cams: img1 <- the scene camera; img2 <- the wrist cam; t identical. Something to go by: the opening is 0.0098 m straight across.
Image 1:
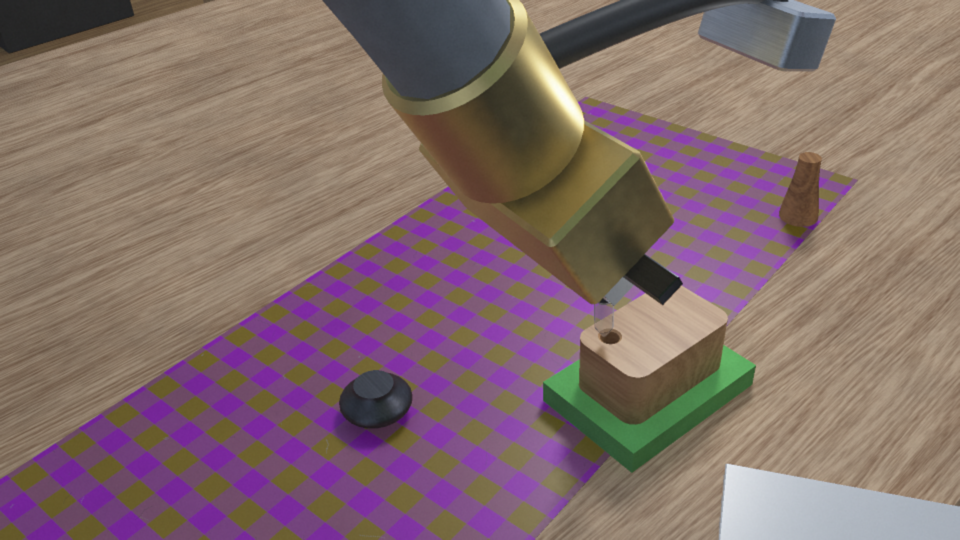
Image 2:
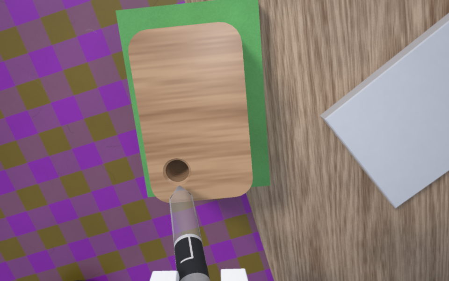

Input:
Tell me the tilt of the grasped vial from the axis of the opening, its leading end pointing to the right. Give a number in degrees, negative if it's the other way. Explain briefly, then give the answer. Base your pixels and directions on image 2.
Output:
Leading end at (179, 188)
30 mm back along its center line: (187, 240)
If it were straight, that would be at (169, 225)
The difference has a component of 21.7 px to the right
At about 3.03 px/mm, that's 21.7 / 3.03 = 7.2 mm
Its tail end leans asin(7.2 / 30) = 14° that way, so its leading end points to the left
So: -14
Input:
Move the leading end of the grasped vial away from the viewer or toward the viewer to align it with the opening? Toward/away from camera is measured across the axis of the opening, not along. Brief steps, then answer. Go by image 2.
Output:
Image 2: leading end at (179, 188), opening at (177, 171)
Image 1: leading end at (603, 334), opening at (610, 336)
Let g be the gap along the axis, d the offset away from image 2's camera, and s the offset to the right in image 2
s ≈ 2.8 mm
In image 2 it looks 6.0 mm out along the axis: 0.38 g + 0.92 d - 0.02 s = 6.0
In image 1 it looks 0.5 mm out along the axis: 0.75 g - 0.28 d - 0.6 s = 0.5
Solving: g = 4.6 mm, d = 4.7 mm
So: toward
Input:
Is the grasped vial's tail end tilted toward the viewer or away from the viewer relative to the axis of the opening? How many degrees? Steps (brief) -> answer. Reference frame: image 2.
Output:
Leading end at (179, 188)
30 mm back along its center line: (187, 240)
If it were straight, that would be at (169, 225)
The difference has a component of 11.1 px away from the viewer
At about 2.7 px/mm, that's 11.1 / 2.7 = 4.1 mm
Its tail end leans asin(4.1 / 30) = 8° that way, so its leading end points toward the viewer
So: 8° away
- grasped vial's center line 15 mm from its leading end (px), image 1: (603, 317)
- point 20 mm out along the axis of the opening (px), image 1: (611, 305)
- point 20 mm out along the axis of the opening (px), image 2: (170, 192)
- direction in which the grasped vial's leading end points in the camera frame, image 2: [-0.20, -0.46, 0.86]
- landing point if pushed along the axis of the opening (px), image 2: (180, 183)
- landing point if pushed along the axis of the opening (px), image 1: (603, 341)
